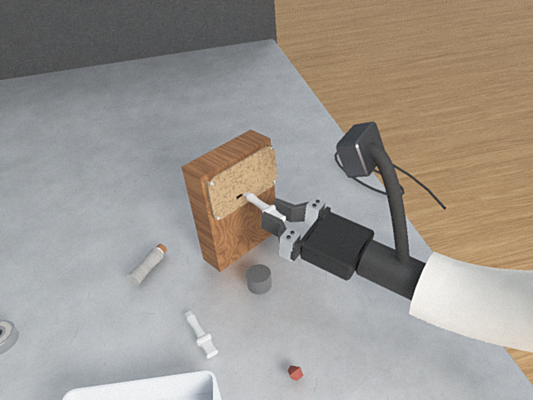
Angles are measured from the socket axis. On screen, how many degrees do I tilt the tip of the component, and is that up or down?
5°, down
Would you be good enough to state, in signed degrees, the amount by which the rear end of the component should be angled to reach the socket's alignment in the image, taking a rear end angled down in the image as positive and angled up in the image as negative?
-5°
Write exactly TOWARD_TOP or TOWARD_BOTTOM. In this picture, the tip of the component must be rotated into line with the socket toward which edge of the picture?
TOWARD_BOTTOM
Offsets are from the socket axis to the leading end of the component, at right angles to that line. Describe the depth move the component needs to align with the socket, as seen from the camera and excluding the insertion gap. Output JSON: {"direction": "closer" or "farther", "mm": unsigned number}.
{"direction": "closer", "mm": 5.9}
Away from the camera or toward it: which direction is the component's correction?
Toward the camera.
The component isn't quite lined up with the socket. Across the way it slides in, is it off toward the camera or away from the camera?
away
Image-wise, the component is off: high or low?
High
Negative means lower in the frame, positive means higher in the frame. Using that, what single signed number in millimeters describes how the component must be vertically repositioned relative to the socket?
-6.9 mm
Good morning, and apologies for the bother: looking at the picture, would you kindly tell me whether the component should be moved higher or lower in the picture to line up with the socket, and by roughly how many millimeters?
Lower, by 6.9 mm
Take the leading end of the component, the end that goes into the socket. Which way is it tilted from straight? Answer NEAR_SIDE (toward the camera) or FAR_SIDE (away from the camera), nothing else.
FAR_SIDE
